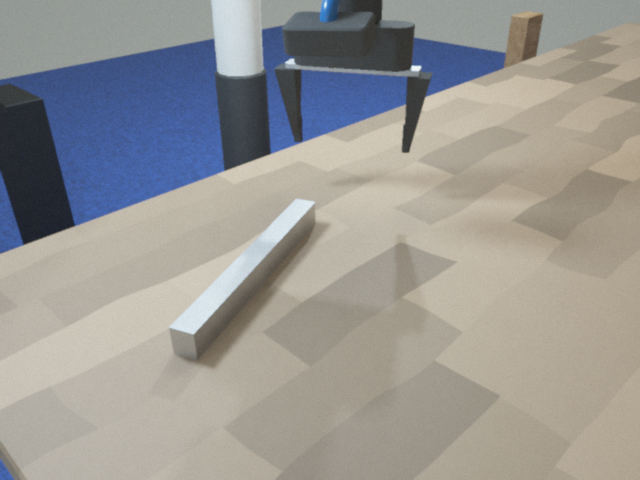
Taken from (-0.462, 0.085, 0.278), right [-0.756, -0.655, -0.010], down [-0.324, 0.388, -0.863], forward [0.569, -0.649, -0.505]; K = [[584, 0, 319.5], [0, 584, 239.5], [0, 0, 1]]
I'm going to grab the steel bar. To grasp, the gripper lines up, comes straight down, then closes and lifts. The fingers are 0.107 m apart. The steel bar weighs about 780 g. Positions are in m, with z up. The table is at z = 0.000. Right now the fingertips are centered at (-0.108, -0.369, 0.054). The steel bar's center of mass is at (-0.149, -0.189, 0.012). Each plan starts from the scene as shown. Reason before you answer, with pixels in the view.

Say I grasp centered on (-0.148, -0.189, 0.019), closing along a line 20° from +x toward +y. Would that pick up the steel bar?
Open fingertips: (198, 247) and (313, 270)
Their height above the table: 0.019 m
Way in: clear.
The fingers overlap it by 0.005 m from their tips.
Width at the pads: 0.019 m
Once gripped, the pads press on it head-on.
Weight: about 780 g
Center of mass: (255, 266), 0.000 m horizontally from the middle of where it's gripped
The pads can hold that.
Answer: Yes

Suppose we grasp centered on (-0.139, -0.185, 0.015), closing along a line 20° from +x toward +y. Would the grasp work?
Open fingertips: (188, 249) and (302, 272)
Their height above the table: 0.015 m
Way in: clear.
The fingers overlap it by 0.008 m from their tips.
Width at the pads: 0.020 m
Once gripped, the pads press on it head-on.
Weight: about 780 g
Center of mass: (255, 266), 0.000 m horizontally from the middle of where it's gripped
The pads can hold that.
Answer: Yes.

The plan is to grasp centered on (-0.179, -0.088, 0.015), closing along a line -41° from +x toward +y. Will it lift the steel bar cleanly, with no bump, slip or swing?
Open fingertips: (184, 293) and (173, 393)
Their height above the table: 0.015 m
Way in: clear.
The fingers overlap it by 0.009 m from their tips.
They meet a corner or a slope.
That's too steep for friction to hold.
Answer: No.

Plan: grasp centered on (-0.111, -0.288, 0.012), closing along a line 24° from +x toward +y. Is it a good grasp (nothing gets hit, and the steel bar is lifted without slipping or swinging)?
Open fingertips: (251, 204) and (354, 217)
Their height above the table: 0.012 m
Way in: clear.
The fingers overlap it by 0.011 m from their tips.
Width at the pads: 0.019 m
Once gripped, the pads press on it head-on.
Weight: about 780 g
Center of mass: (255, 266), 0.106 m horizontally from the middle of where it's gripped
That's more twist than the pads can resist.
Answer: No.
